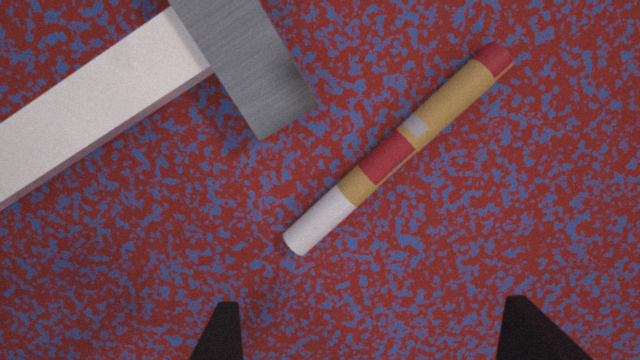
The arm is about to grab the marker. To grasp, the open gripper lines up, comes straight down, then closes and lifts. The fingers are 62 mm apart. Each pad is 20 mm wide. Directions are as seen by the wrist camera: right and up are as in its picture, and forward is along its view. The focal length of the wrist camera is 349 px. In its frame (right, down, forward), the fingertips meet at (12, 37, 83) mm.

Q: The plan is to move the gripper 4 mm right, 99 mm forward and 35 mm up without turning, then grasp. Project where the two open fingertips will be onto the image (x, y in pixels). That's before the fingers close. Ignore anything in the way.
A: (292, 183) and (410, 182)

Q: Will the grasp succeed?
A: Yes

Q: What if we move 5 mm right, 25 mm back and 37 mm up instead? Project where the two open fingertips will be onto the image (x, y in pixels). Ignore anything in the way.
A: (240, 181) and (606, 175)

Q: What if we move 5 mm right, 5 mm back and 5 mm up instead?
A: (261, 326) and (535, 320)

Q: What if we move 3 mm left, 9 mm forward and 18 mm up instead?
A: (238, 253) and (471, 249)

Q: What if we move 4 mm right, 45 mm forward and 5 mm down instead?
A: (279, 295) and (447, 292)

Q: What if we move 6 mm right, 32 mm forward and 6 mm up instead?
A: (280, 274) and (467, 270)

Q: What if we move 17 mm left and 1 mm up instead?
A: (169, 332) and (428, 326)

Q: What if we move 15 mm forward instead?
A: (253, 312) and (472, 307)
